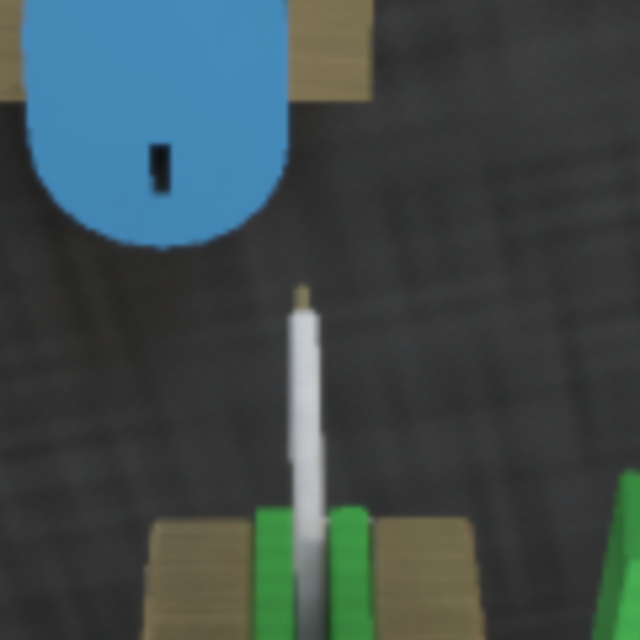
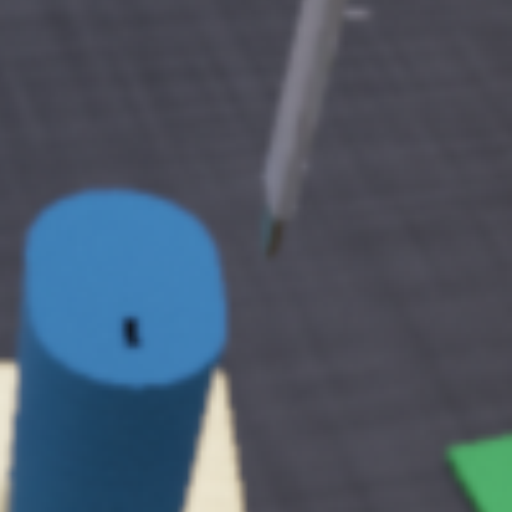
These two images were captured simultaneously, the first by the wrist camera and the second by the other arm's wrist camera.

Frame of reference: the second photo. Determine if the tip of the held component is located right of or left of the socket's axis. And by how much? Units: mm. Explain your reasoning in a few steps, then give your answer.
Tip at [265, 253], socket at [131, 333]
Gap along the axis ≈ 13.6 mm
Pushed straight in, it lands at [242, 352]
Its miss has a component of 113.0 px right
Scale that way ≈ 9.86 px/mm
Offset = 113.0 / 9.86 = 11.5 mm
Final answer: Right, 11.5 mm
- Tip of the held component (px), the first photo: [302, 294]
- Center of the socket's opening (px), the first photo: [160, 169]
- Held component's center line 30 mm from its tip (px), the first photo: [308, 546]
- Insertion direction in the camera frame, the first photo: [0.01, -0.67, 0.74]
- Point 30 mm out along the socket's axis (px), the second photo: [169, 95]
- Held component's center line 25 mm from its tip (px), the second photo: [317, 34]
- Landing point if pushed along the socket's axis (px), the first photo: [301, 196]
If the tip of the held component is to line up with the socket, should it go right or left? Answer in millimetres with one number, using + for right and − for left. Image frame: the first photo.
-11.3
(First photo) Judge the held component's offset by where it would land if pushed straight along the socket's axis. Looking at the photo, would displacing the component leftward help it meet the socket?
Yes
